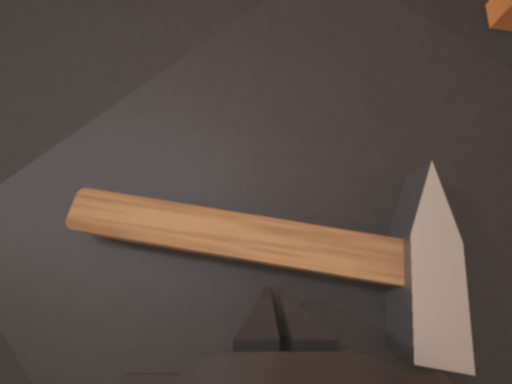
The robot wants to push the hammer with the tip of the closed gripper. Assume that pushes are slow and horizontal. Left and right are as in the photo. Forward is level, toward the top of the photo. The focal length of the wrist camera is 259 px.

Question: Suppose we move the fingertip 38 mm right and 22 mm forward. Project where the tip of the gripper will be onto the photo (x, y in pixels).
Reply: [346, 252]

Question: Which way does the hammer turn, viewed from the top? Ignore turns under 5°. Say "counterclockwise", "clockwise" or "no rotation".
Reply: clockwise

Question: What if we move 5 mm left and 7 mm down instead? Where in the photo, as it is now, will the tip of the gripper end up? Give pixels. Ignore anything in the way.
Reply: [261, 297]

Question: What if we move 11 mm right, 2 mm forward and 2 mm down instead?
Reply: [294, 294]

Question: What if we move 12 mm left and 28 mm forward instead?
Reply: [248, 240]
